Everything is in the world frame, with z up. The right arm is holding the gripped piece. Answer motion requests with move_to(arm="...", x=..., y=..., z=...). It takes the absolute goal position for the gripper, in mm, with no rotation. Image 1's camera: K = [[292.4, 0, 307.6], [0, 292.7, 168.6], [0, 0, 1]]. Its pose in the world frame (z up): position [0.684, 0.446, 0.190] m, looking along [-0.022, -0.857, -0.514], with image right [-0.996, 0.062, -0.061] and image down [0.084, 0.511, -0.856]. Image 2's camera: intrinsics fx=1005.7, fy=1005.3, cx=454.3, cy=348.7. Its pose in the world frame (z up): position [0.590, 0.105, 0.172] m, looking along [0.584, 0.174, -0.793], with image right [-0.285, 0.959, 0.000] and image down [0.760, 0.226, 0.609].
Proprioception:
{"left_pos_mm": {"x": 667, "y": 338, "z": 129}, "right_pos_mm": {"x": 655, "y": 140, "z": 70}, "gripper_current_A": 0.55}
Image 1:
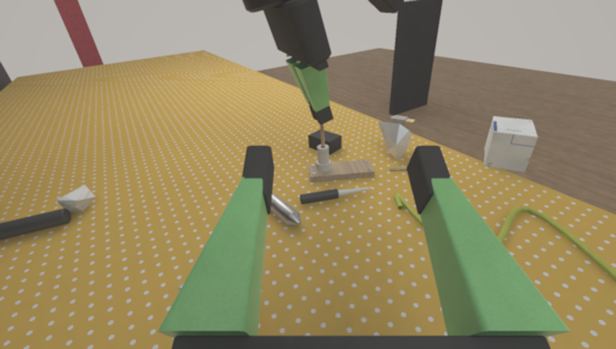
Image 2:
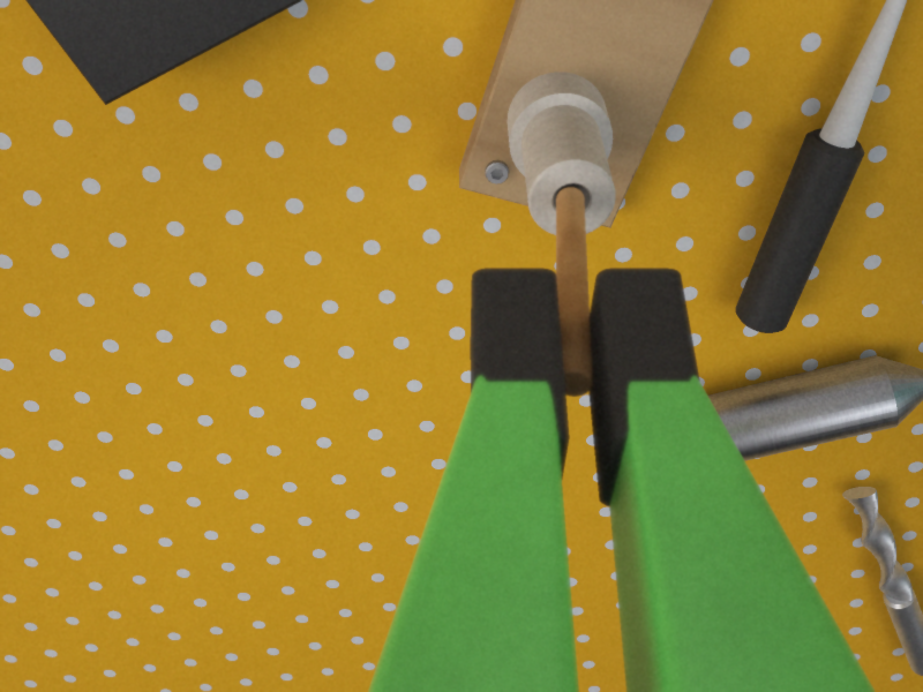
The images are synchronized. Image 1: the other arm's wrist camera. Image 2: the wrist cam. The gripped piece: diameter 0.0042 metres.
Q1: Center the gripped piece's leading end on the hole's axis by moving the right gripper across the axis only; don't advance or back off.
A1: move_to(arm="right", x=655, y=140, z=70)
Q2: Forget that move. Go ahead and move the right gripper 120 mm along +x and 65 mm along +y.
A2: move_to(arm="right", x=775, y=205, z=70)
